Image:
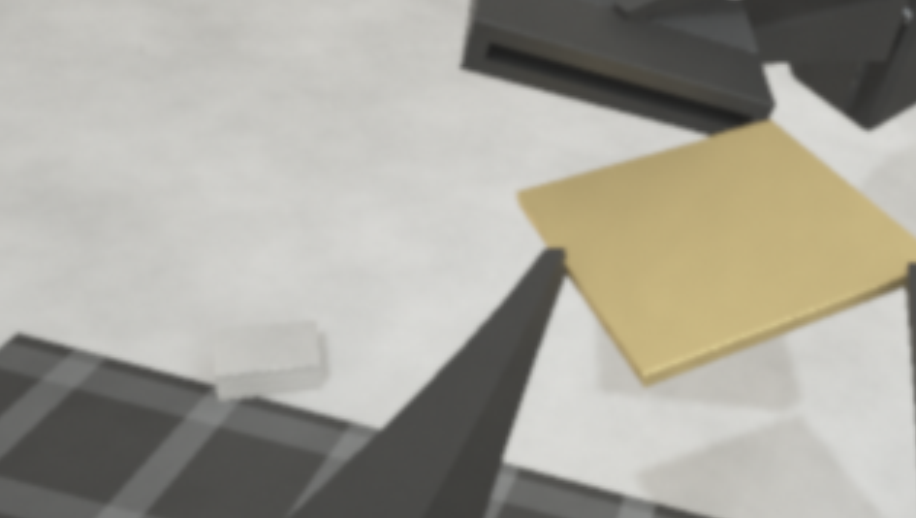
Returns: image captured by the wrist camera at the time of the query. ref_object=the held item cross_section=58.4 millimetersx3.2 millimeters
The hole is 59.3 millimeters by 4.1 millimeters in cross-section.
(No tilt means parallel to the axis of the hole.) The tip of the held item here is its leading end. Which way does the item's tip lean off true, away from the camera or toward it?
Away
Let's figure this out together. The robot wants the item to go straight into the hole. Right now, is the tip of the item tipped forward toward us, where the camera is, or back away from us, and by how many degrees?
Back away from us, 2 degrees.
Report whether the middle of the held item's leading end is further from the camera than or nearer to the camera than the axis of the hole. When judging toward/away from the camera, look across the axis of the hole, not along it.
further
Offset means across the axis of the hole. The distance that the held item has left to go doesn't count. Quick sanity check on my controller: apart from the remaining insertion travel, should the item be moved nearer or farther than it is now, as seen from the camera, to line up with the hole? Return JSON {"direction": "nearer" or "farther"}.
{"direction": "nearer"}
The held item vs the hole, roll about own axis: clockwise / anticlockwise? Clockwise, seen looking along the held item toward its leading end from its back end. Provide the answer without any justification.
anticlockwise
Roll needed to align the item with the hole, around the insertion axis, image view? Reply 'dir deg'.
cw 22
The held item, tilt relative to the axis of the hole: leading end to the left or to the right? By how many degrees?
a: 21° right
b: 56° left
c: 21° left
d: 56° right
c
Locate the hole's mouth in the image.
(625, 88)
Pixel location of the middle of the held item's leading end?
(651, 159)
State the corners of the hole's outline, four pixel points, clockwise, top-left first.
(489, 41), (753, 116), (746, 131), (484, 58)
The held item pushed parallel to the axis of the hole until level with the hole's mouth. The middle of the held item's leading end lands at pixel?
(645, 118)
